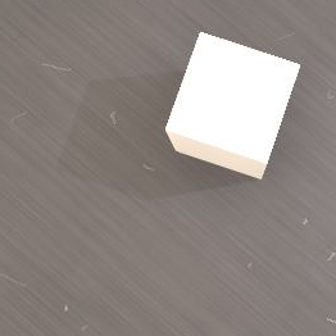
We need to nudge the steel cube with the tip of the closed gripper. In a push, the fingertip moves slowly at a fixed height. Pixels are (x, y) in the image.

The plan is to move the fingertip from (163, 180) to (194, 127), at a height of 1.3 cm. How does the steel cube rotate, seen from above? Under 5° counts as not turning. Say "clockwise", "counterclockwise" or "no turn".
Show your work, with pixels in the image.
In the image, it goes mostly up.
The center of mass is at (233, 111). Projected to the push's height, it's at (233, 116).
The push's line passes left of the center of mass.
Pushing up, left of the center of mass, turns it clockwise.
Answer: clockwise
